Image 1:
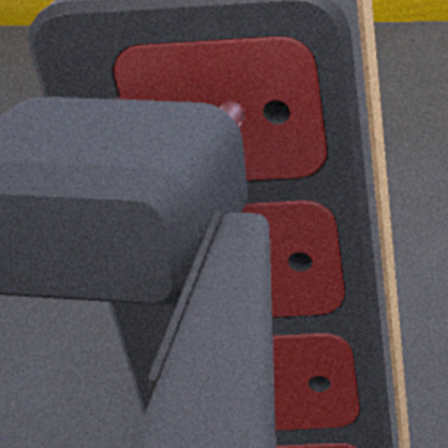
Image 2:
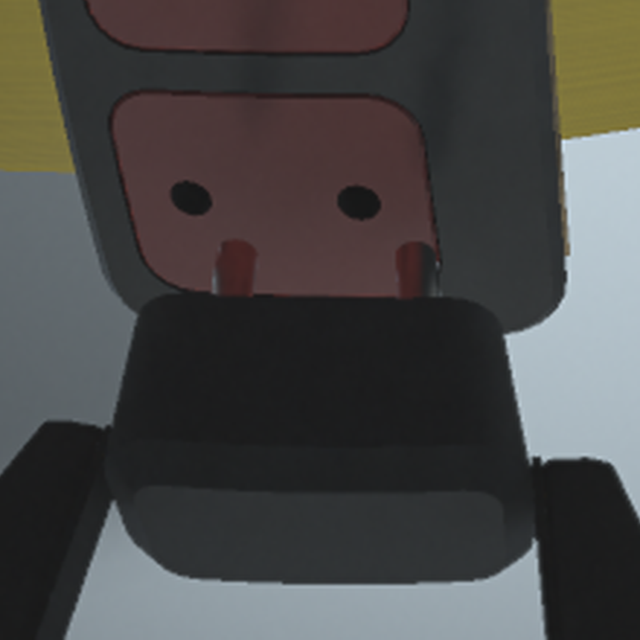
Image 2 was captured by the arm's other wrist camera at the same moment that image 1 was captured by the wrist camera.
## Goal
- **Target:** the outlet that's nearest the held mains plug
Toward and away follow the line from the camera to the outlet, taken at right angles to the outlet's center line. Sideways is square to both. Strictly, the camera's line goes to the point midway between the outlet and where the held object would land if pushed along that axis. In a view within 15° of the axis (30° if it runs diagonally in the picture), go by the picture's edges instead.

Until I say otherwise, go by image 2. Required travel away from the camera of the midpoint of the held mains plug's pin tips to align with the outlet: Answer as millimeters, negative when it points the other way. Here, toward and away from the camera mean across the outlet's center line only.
-1.5

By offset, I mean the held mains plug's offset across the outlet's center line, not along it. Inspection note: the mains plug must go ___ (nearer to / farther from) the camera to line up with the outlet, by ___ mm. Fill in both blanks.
Nearer to, 1.5 mm

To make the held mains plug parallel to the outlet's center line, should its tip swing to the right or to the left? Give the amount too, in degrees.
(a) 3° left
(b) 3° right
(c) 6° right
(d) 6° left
c

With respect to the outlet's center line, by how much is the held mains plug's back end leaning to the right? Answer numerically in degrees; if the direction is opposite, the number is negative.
6

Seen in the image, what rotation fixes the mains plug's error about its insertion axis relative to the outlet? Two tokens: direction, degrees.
anticlockwise 4

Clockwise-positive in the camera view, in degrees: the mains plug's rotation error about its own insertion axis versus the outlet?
4°

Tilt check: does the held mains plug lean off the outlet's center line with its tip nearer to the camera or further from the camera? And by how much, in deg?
2° nearer

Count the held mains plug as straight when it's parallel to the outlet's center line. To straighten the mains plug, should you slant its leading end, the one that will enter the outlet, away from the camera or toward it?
away

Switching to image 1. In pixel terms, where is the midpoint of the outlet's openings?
x=222, y=115

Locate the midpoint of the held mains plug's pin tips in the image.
x=177, y=110

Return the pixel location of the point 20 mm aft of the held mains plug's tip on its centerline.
x=124, y=167

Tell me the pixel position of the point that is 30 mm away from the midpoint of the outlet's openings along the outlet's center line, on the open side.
x=174, y=215

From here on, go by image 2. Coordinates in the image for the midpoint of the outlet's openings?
x=273, y=202

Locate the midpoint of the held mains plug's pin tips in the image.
x=326, y=253

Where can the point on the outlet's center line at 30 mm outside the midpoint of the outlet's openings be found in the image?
x=220, y=375

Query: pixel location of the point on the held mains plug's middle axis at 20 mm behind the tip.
x=323, y=381

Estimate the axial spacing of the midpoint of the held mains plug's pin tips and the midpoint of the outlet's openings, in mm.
4.7

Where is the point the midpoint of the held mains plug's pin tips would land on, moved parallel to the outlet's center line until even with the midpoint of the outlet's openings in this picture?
x=331, y=230

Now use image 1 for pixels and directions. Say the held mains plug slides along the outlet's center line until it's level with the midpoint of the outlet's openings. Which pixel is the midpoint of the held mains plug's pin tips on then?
x=185, y=97
